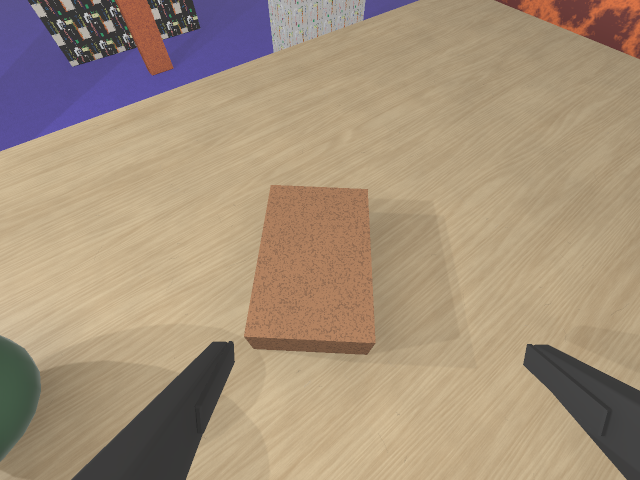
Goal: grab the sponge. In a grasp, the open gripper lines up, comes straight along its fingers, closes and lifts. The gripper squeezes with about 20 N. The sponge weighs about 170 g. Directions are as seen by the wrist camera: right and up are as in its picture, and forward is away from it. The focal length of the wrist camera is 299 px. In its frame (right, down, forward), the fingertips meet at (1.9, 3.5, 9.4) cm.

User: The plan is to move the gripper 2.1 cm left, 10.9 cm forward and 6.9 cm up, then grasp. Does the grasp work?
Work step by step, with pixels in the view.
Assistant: Open fingertips: (249, 189) and (383, 190)
Their height above the table: 3.6 cm
Way in: clear.
Between the pads: nothing. They close 0.5 cm short of it.
Answer: No

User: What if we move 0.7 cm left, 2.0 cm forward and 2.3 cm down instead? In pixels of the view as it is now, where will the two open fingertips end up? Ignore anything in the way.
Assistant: (231, 393) and (471, 395)

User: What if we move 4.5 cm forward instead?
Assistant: (262, 315) and (458, 317)
